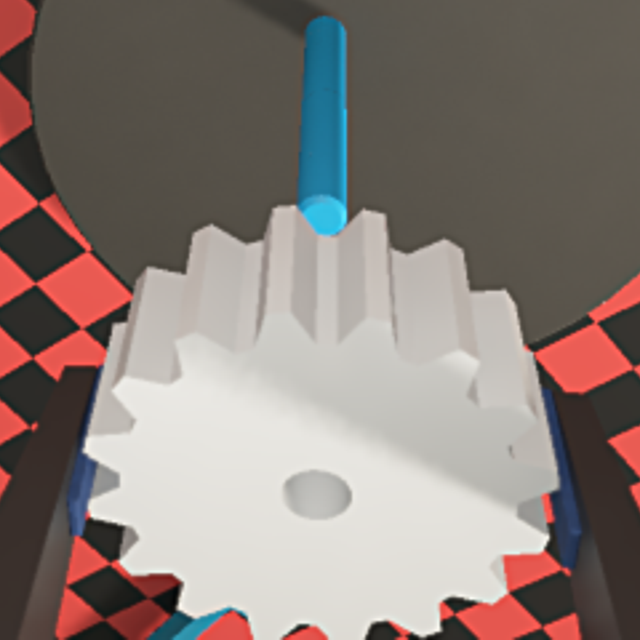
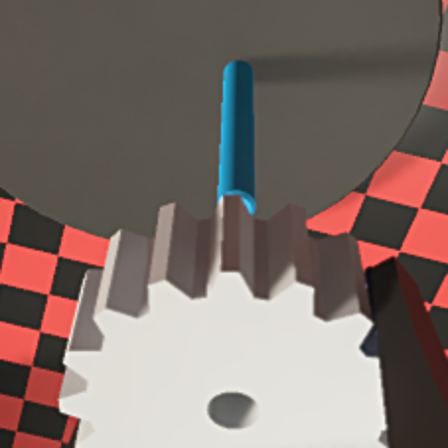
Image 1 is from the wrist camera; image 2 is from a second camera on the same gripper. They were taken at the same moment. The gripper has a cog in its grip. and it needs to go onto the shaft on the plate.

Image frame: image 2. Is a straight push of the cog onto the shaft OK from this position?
Yes. It's lined up and straight, so guide it straight on.
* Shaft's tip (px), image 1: [321, 219]
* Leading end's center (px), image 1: [318, 376]
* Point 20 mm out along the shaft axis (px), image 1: [319, 327]
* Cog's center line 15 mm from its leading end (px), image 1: [316, 490]
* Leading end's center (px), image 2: [234, 323]
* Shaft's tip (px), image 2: [236, 208]
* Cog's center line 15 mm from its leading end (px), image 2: [233, 407]
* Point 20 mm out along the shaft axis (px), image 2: [235, 287]
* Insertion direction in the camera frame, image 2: [0.08, -0.44, 0.89]
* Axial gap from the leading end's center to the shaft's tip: 0.0276 m
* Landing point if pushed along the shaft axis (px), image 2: [236, 208]
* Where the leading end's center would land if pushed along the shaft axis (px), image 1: [321, 219]
